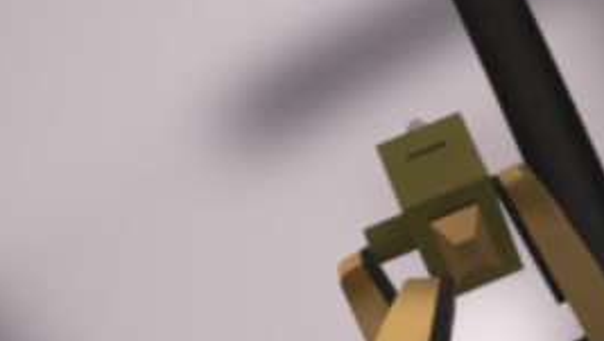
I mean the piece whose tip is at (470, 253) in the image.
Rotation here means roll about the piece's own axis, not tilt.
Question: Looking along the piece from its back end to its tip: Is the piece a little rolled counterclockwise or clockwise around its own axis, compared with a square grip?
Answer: Counterclockwise
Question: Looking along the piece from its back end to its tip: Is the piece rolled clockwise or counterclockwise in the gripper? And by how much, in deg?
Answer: Counterclockwise, 8°
